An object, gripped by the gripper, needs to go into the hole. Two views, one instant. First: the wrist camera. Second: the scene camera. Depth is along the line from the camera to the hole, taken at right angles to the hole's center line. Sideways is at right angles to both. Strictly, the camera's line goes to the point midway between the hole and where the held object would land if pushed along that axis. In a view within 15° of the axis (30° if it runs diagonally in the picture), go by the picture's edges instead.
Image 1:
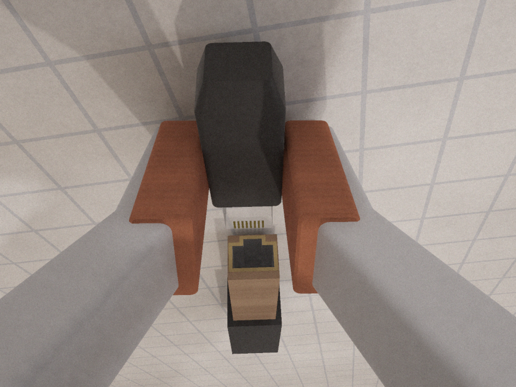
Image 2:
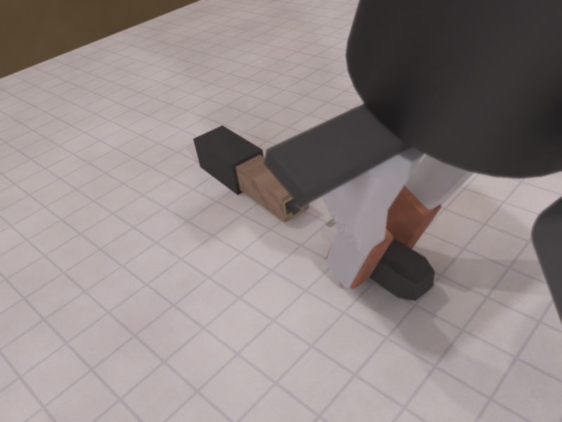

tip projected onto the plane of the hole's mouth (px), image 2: (297, 202)
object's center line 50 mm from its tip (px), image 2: (423, 285)
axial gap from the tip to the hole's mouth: 23 mm

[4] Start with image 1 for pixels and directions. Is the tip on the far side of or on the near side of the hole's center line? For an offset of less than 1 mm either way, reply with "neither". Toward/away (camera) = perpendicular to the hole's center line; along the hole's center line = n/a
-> neither
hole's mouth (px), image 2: (295, 203)
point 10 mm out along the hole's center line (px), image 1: (252, 241)
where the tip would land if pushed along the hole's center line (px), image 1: (250, 256)

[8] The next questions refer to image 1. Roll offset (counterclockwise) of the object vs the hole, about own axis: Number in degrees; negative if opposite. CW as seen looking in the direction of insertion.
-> -1
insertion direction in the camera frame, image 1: [0.00, 0.53, 0.85]
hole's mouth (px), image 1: (253, 256)
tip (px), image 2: (330, 225)
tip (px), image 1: (248, 217)
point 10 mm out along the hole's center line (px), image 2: (309, 212)
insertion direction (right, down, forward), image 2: [-0.61, -0.43, 0.67]
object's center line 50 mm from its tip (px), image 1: (238, 63)

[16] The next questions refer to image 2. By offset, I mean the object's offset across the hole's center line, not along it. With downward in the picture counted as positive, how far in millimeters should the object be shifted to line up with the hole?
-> +1 mm

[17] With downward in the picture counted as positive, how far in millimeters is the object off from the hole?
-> -1 mm
